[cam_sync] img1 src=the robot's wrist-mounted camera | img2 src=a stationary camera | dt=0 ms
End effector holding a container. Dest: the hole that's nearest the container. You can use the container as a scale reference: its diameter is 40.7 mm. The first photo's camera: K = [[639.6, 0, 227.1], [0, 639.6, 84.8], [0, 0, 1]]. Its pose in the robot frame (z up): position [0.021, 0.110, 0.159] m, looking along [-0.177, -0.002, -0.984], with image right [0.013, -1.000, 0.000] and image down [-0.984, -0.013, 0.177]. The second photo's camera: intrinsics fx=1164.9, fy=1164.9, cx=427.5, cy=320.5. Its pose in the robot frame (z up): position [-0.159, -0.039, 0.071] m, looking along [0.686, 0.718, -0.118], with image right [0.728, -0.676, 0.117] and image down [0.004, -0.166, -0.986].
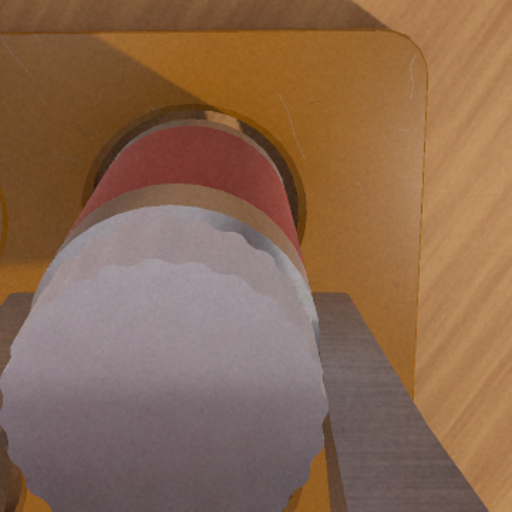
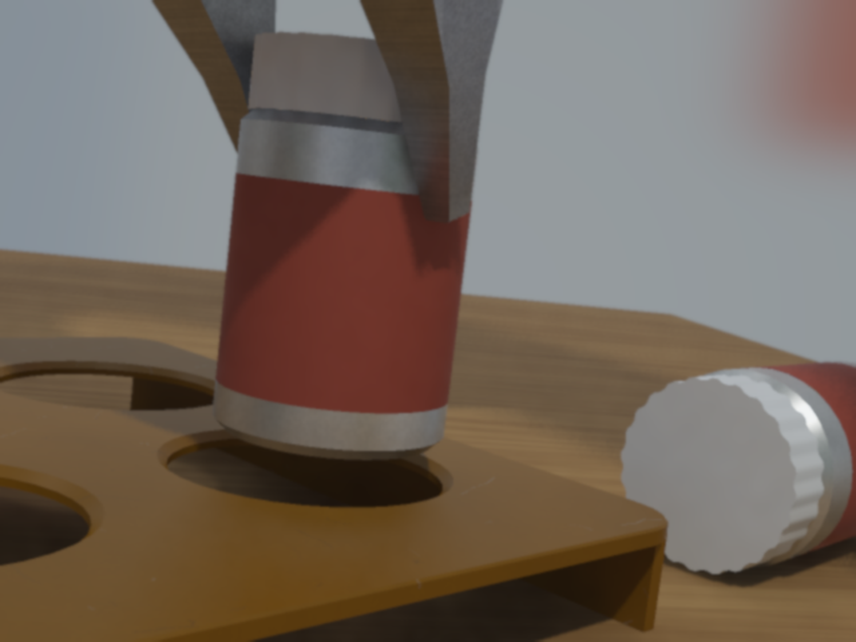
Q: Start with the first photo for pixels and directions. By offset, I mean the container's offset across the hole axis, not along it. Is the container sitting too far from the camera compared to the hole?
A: No

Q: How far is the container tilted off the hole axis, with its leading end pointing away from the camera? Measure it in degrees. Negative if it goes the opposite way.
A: 0
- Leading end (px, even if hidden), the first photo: (193, 207)
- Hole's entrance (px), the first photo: (194, 214)
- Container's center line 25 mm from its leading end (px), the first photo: (186, 257)
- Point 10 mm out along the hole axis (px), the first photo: (191, 231)
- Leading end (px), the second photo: (327, 432)
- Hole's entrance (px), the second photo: (307, 463)
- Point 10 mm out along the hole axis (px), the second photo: (313, 407)
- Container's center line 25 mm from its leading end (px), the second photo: (343, 292)
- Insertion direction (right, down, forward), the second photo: [-0.12, 0.99, 0.12]
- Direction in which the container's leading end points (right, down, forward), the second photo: [-0.12, 0.99, 0.12]
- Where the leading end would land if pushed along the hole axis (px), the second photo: (324, 462)
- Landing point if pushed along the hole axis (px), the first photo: (195, 198)
